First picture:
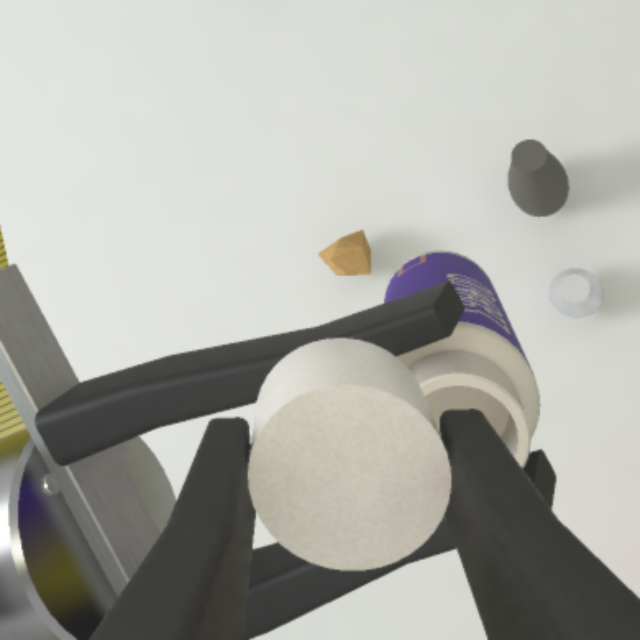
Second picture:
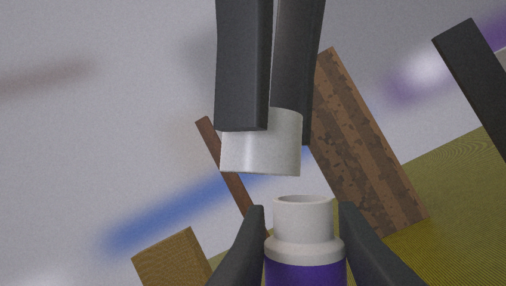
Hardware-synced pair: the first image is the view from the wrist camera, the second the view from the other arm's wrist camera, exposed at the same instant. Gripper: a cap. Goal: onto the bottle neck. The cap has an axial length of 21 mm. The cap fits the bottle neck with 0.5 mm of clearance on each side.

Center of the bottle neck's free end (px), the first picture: (460, 437)
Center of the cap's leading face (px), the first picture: (340, 419)
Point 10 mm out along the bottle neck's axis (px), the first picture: (464, 462)
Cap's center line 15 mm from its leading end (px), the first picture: (345, 461)
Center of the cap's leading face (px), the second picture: (259, 173)
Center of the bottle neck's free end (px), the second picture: (301, 198)
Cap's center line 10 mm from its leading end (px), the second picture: (261, 145)
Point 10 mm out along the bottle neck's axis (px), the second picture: (300, 172)
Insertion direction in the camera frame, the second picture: [0.03, 1.00, -0.05]
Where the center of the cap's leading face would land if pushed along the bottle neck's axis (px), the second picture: (260, 204)
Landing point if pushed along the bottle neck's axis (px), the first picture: (345, 396)

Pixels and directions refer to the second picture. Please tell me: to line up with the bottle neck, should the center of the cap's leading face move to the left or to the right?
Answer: Right

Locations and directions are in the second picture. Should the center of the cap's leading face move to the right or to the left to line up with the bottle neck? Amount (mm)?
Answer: Right, 15 mm

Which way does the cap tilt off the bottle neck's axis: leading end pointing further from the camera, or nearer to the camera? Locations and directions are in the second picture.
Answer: Nearer

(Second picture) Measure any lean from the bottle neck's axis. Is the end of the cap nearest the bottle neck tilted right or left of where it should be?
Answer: left

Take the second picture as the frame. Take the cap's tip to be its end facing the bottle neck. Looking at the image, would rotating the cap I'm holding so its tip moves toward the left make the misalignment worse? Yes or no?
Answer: Yes

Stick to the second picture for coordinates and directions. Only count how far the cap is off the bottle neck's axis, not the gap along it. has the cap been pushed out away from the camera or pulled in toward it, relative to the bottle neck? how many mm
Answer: pulled in toward the camera, 14 mm

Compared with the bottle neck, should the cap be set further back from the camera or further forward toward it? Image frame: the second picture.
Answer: Further back

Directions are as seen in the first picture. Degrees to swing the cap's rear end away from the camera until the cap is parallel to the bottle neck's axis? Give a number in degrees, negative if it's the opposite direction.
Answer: -2

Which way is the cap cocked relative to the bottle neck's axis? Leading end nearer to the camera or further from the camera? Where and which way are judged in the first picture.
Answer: Nearer

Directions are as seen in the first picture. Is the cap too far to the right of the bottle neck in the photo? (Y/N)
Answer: N

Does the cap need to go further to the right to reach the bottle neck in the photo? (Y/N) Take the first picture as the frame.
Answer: Y
